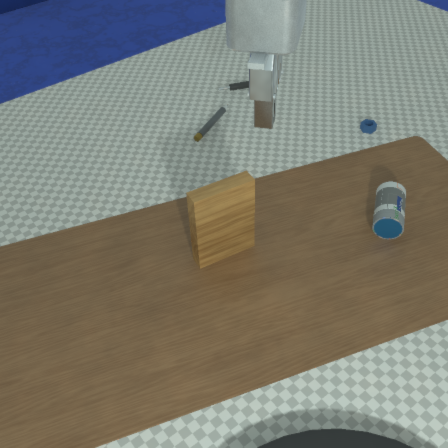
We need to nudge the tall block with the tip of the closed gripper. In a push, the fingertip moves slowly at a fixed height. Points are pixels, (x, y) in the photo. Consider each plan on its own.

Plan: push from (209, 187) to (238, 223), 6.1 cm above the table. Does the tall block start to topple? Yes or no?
Yes

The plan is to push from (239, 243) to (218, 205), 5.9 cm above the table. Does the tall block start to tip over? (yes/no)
yes
